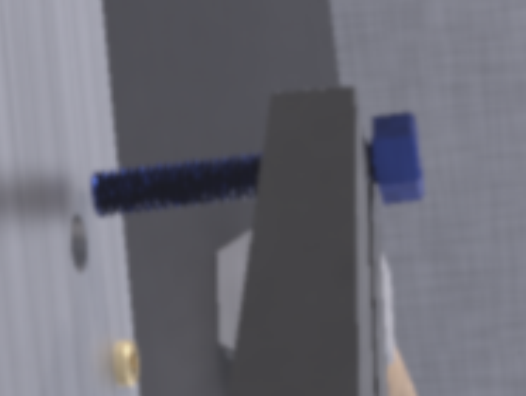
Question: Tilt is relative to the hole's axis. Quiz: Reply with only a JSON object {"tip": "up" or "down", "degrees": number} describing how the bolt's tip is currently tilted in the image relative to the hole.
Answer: {"tip": "down", "degrees": 2}
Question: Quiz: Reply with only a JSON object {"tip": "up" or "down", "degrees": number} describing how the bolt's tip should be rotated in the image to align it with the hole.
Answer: {"tip": "up", "degrees": 2}
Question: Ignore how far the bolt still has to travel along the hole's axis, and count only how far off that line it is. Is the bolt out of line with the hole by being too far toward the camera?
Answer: No
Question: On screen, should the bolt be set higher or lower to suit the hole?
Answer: lower
